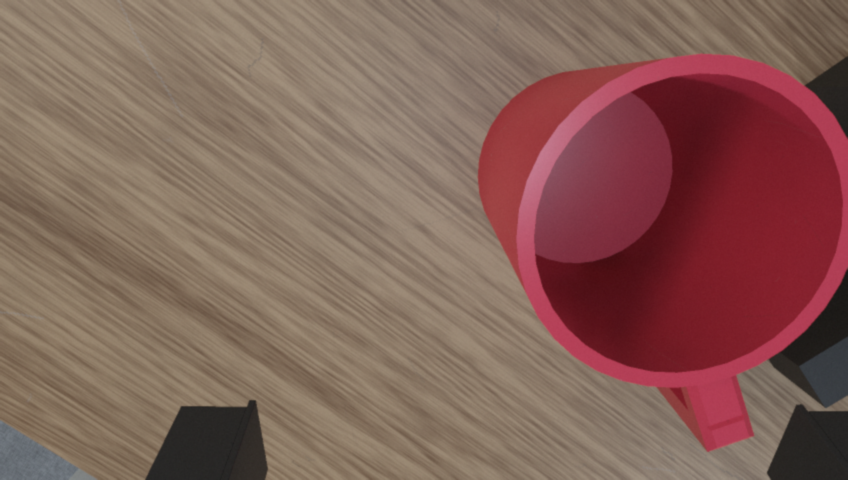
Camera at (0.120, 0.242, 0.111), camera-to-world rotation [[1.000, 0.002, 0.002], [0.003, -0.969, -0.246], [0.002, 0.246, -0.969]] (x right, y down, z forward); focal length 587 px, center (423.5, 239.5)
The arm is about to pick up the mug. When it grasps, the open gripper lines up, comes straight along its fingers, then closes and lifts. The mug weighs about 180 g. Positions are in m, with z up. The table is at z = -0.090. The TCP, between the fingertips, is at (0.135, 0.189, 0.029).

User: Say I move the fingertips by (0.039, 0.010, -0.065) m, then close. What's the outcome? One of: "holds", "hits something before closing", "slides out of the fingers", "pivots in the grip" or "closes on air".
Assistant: holds

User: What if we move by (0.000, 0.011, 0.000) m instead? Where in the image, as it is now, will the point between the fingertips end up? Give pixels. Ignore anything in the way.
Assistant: (525, 370)

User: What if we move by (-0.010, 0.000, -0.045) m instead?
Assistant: (445, 326)

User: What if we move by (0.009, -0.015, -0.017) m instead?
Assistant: (549, 455)
